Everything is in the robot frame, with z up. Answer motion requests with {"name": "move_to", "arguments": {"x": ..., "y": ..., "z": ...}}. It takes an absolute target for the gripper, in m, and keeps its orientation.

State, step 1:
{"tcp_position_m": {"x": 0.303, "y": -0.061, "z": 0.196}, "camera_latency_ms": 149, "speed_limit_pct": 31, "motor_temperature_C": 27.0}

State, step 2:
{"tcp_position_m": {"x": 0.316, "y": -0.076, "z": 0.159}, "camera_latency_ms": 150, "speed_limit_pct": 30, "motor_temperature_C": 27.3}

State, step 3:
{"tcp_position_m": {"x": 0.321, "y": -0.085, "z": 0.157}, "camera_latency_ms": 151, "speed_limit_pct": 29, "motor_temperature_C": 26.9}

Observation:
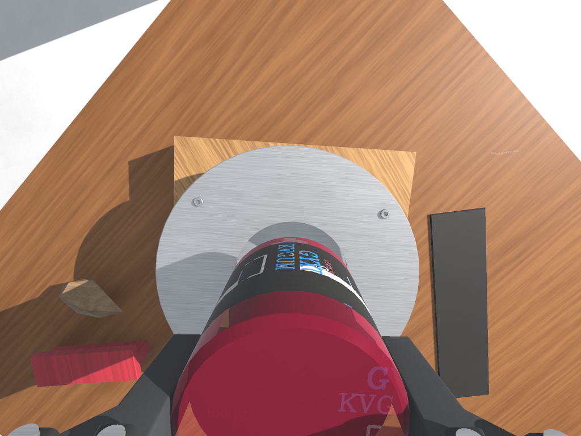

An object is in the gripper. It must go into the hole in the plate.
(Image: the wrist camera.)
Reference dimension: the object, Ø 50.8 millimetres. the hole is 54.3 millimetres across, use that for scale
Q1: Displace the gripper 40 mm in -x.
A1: {"name": "move_to", "arguments": {"x": 0.281, "y": -0.085, "z": 0.157}}
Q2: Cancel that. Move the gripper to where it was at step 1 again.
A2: {"name": "move_to", "arguments": {"x": 0.303, "y": -0.061, "z": 0.196}}
